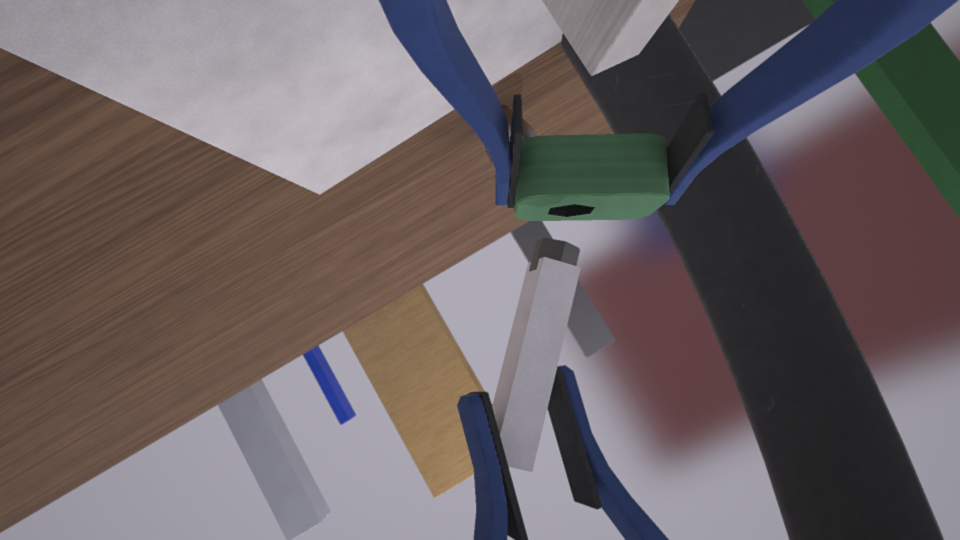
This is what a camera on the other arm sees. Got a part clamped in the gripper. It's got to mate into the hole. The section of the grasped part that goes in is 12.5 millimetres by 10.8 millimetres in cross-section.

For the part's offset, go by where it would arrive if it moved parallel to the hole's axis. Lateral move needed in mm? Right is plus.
3.7 mm
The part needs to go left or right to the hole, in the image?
Right
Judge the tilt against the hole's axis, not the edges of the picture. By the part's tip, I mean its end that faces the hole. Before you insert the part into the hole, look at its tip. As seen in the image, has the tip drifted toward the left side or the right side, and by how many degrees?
The right side, 15 degrees
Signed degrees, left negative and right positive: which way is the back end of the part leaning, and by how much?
-15°
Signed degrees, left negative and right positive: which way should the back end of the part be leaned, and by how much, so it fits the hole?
+15°
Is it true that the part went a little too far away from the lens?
No
